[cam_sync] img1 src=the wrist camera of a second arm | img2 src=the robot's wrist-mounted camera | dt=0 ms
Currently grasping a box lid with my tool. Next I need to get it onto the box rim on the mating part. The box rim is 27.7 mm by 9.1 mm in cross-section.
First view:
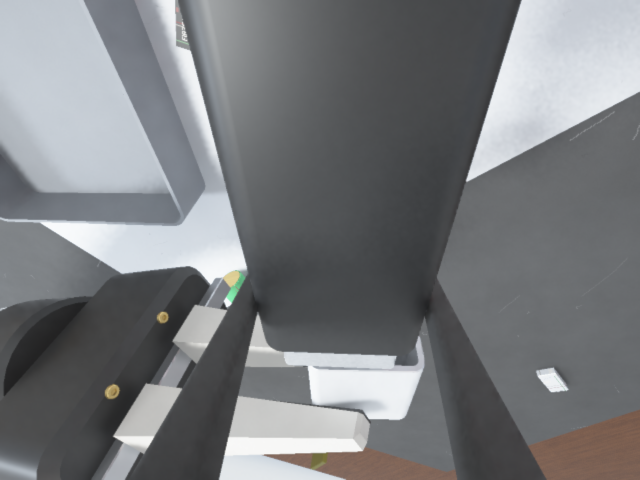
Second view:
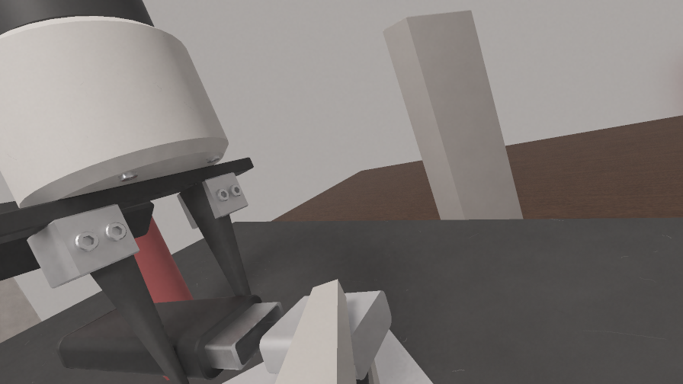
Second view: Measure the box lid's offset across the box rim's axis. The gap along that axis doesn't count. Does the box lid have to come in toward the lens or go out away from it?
in

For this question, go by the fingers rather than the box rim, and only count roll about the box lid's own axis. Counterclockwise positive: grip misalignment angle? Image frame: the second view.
-13°

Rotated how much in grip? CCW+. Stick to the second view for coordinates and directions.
-13°
